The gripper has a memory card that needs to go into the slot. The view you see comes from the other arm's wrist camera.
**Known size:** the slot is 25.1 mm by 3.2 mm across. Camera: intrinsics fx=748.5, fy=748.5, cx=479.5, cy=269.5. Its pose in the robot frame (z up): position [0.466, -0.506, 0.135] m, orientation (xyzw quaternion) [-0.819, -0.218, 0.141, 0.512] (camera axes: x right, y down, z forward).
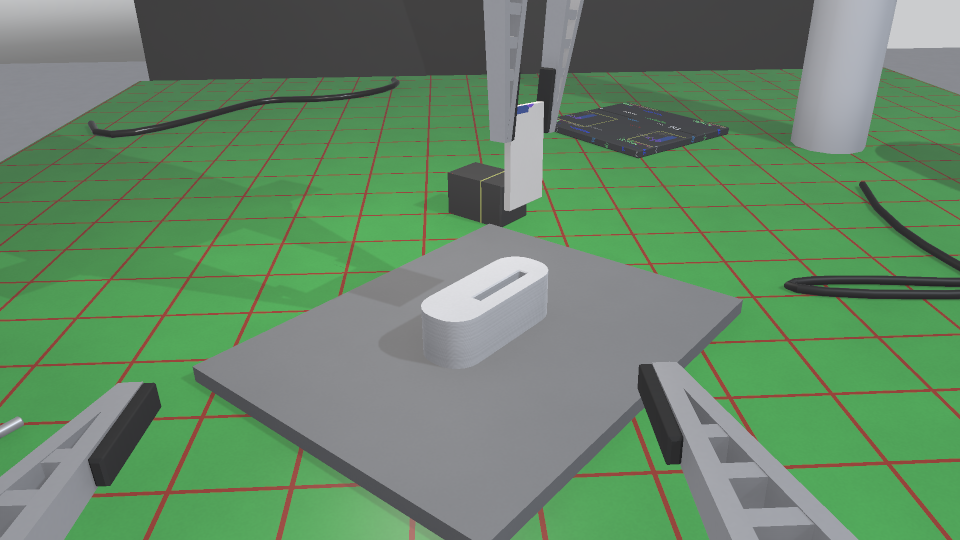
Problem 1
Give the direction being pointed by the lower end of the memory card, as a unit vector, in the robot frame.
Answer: [0.07, -0.13, -0.99]
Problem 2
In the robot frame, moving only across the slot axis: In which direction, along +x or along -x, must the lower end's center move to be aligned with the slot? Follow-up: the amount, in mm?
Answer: 1.5 mm -x
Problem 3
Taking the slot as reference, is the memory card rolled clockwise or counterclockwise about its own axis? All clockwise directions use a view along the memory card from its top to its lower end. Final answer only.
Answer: counterclockwise
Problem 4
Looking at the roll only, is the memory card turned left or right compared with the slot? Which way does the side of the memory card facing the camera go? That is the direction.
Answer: right
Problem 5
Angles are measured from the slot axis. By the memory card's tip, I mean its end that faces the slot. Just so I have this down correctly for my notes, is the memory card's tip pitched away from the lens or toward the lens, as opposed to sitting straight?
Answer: Toward
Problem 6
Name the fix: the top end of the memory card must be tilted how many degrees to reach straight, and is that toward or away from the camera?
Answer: 8 degrees toward the camera
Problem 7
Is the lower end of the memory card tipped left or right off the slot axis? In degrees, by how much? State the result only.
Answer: 0°
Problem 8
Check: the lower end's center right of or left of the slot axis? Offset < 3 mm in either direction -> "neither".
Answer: right
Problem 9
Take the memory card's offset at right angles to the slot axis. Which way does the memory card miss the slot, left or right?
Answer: right
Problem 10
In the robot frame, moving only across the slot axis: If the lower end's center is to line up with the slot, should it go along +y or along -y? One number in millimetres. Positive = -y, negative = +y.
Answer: 12.7
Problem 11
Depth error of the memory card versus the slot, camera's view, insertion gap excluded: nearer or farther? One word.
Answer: farther
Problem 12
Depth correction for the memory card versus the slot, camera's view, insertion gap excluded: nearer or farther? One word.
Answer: nearer
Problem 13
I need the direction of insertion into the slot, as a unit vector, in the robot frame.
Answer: [0.00, 0.00, -1.00]
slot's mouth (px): (500, 284)
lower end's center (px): (523, 203)
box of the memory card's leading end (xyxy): [504, 196, 541, 211]
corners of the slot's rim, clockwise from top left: (472, 297), (519, 270), (527, 272), (480, 300)
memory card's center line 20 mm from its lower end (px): (524, 142)
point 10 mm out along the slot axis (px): (500, 257)
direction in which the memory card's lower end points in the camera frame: [0.00, 0.95, 0.30]
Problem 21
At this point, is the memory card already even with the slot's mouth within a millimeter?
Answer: no
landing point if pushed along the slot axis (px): (522, 270)
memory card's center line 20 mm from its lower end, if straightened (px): (524, 144)
